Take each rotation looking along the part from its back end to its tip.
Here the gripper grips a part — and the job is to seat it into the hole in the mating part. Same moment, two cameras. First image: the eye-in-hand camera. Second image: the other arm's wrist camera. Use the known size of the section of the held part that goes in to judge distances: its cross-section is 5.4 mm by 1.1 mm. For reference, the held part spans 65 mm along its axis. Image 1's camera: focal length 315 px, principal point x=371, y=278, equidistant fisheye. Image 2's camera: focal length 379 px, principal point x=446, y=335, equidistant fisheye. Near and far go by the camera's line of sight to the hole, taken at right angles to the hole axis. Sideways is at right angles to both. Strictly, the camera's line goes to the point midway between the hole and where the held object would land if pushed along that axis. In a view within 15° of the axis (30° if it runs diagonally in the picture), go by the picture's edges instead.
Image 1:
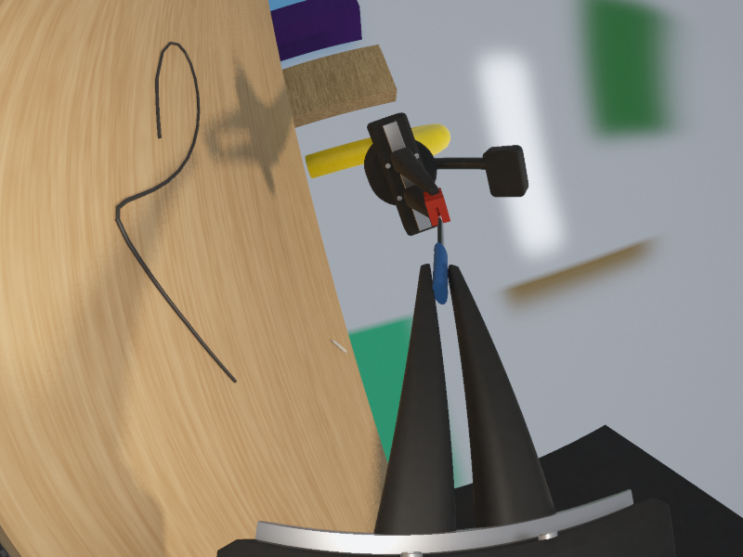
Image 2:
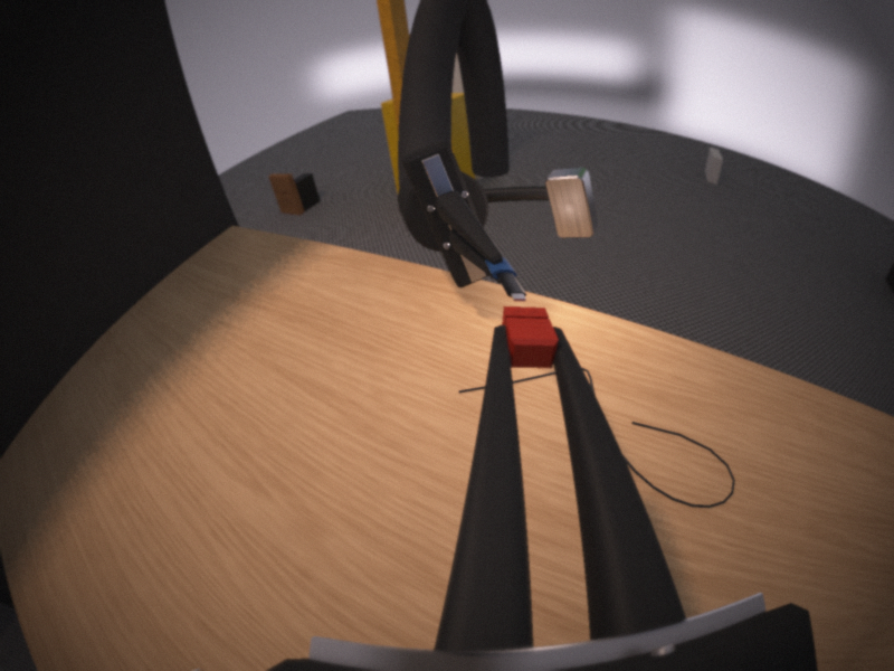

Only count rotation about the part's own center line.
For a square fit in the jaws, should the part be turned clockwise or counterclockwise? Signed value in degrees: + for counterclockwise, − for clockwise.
-22

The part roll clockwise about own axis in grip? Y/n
No
